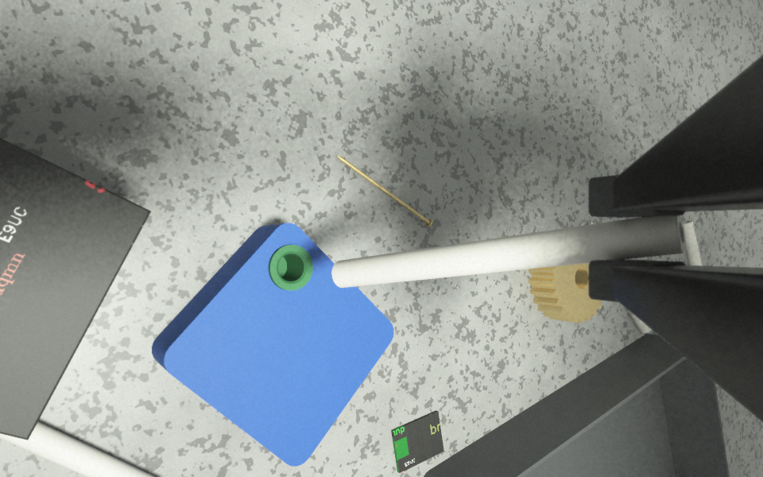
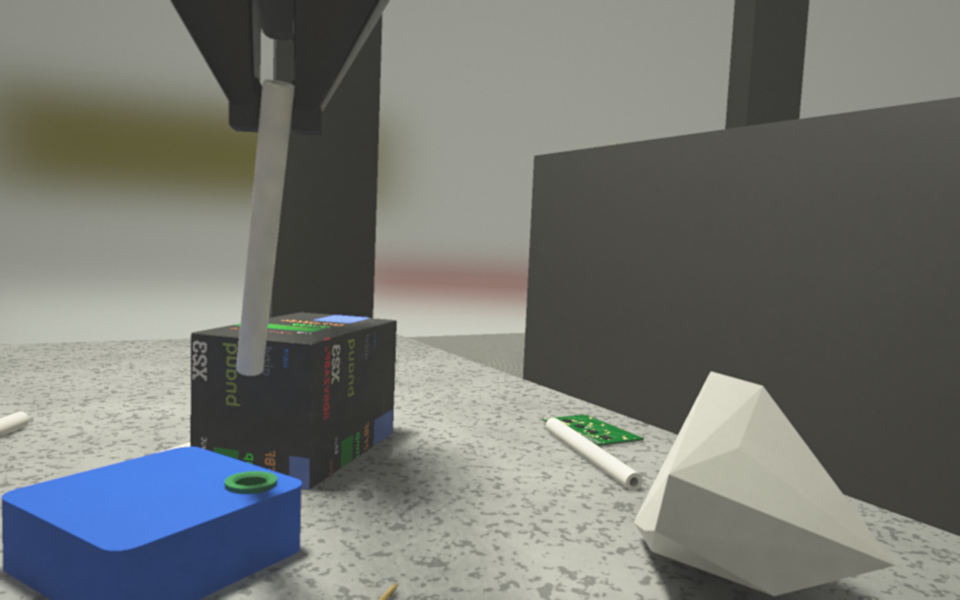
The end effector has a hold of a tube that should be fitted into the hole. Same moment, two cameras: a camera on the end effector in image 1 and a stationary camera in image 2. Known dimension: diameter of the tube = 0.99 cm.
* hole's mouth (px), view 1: (292, 267)
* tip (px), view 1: (341, 274)
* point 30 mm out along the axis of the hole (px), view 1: (323, 269)
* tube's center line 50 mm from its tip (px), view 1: (463, 259)
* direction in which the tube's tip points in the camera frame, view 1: [-0.78, 0.13, 0.61]
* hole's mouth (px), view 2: (251, 479)
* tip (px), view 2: (249, 368)
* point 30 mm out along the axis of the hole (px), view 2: (252, 404)
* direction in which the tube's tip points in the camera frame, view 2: [-0.22, 0.90, 0.38]
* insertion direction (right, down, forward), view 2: [-0.04, 0.99, 0.09]
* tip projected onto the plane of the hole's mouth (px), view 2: (248, 479)
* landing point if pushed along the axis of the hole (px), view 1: (292, 270)
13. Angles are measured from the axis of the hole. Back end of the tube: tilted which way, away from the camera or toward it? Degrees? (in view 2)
Toward the camera, 20°
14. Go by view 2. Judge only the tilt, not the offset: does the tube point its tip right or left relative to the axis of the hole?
left
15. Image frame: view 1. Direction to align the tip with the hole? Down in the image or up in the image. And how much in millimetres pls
up, 1 mm
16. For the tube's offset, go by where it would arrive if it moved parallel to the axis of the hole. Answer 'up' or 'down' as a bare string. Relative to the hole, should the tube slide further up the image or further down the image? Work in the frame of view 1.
up
